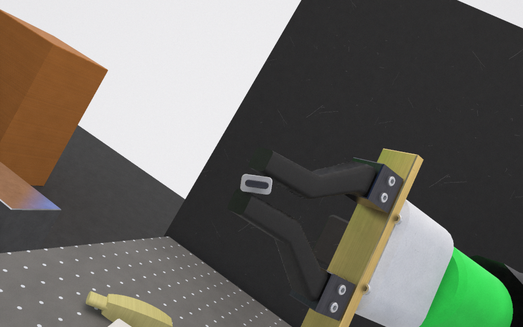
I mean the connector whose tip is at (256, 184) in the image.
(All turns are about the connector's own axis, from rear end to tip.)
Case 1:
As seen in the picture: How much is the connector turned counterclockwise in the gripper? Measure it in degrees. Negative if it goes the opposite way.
+19
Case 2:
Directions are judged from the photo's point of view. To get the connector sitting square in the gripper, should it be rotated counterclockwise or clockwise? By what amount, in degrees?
19° clockwise
